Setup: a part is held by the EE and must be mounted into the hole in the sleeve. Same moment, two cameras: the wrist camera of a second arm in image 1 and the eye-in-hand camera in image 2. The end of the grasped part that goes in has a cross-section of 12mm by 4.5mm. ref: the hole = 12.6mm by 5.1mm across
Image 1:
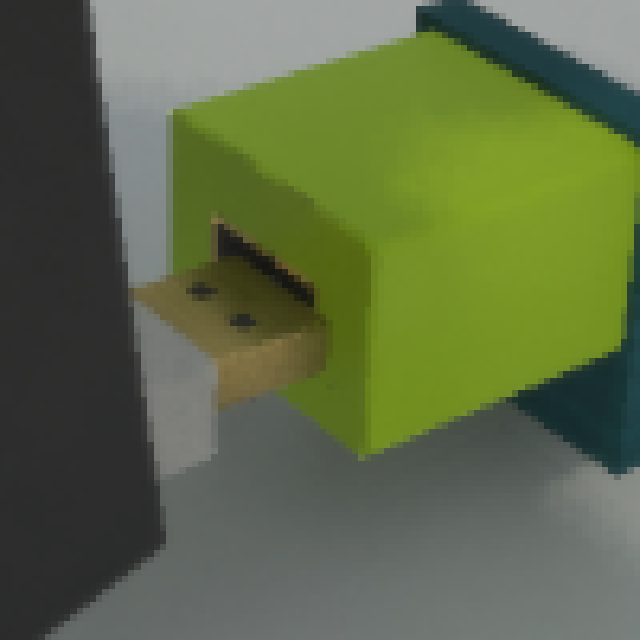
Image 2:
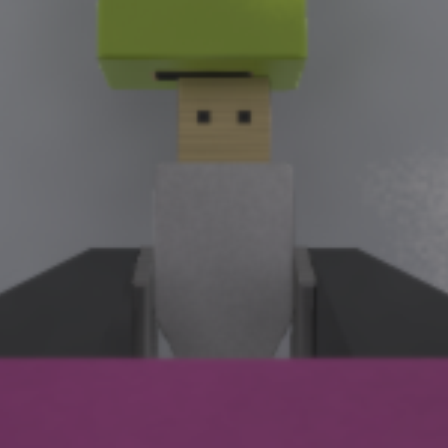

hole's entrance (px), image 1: (263, 281)
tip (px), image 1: (282, 311)
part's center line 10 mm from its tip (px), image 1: (173, 349)
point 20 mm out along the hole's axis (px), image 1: (38, 363)
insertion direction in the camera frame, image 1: [0.79, -0.29, 0.53]
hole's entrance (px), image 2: (202, 75)
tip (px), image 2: (223, 79)
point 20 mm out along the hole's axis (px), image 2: (202, 226)
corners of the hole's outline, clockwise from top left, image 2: (154, 71), (250, 71), (249, 80), (156, 80)
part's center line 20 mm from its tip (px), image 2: (223, 228)
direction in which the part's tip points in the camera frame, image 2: [0.00, -0.98, 0.21]
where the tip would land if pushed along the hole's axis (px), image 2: (223, 77)
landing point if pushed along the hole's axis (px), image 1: (284, 310)
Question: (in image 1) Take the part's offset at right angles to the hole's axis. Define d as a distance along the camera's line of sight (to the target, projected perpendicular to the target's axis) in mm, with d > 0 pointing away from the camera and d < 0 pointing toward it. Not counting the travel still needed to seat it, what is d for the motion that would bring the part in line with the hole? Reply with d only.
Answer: 1.5
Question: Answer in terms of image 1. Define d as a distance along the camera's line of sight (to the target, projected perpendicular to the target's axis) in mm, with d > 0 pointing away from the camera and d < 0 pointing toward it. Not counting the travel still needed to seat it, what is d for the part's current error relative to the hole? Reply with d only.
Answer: -1.5
